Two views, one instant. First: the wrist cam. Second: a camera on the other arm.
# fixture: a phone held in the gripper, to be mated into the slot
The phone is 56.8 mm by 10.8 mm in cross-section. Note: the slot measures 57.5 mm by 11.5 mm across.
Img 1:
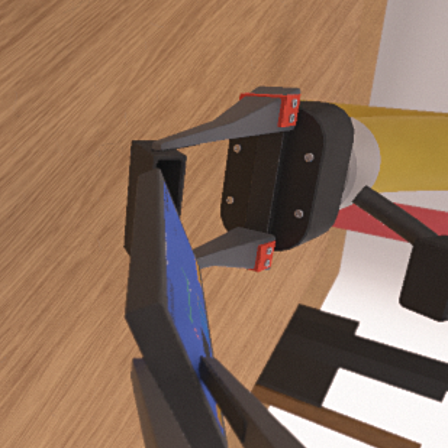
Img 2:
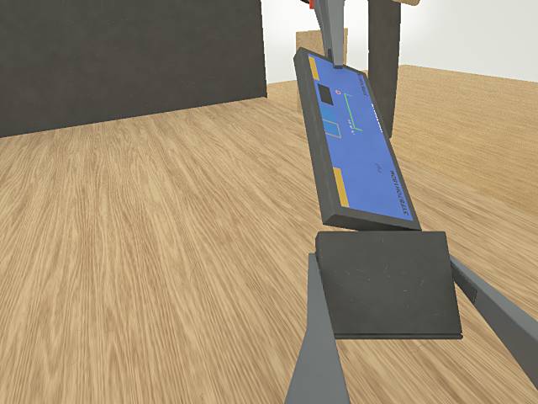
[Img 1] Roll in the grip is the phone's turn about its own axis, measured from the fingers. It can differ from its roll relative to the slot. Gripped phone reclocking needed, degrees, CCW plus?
-26.9°
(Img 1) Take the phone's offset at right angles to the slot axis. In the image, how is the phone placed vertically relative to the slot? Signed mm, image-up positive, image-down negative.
-1.7 mm
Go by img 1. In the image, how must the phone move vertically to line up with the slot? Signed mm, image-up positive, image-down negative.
+1.7 mm
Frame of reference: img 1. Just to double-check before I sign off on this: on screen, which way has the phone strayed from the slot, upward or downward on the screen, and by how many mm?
Downward, 1.7 mm
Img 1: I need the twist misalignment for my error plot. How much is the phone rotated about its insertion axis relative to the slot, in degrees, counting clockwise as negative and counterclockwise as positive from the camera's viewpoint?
26.3°
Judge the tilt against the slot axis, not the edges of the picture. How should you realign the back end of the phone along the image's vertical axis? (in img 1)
Tilt it up
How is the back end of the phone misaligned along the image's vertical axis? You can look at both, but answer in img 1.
Tilted down
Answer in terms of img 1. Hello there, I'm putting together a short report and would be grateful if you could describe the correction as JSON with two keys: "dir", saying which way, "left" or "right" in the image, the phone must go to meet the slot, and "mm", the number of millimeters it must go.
{"dir": "left", "mm": 2.0}
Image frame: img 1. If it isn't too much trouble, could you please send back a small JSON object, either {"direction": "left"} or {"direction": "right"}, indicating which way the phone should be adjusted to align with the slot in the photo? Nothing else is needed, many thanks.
{"direction": "left"}
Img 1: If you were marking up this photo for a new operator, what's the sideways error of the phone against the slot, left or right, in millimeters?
Right, 2.0 mm
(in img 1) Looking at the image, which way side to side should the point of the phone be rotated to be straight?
Left
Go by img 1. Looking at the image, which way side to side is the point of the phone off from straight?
Right
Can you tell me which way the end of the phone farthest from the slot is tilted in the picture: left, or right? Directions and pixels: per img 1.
Left
